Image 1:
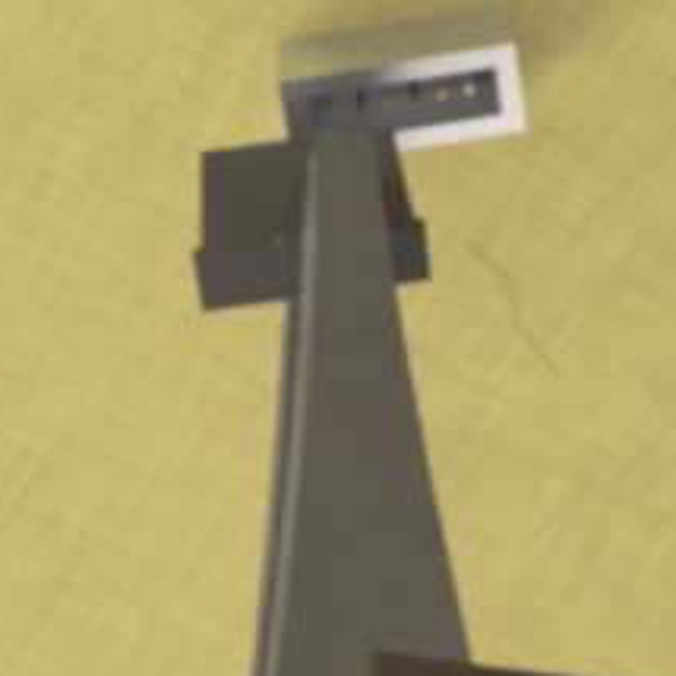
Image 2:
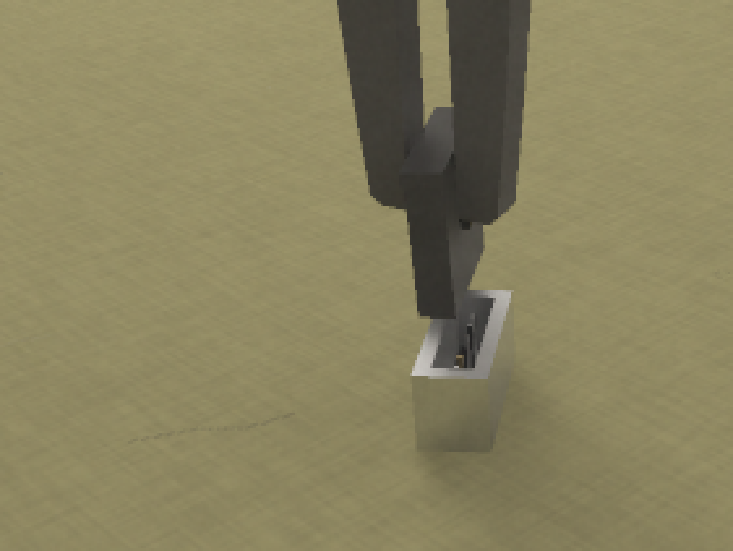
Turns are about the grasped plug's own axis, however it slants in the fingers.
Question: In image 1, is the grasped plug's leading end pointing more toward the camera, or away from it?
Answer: Away
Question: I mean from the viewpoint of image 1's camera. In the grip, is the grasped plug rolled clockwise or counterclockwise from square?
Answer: Counterclockwise
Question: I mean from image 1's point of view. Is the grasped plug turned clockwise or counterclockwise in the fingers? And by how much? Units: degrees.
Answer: 16° counterclockwise
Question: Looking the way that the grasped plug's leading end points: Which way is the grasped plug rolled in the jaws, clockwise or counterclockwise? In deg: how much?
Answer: 16° counterclockwise
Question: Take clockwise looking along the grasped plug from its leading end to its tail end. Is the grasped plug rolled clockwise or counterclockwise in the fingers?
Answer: Clockwise
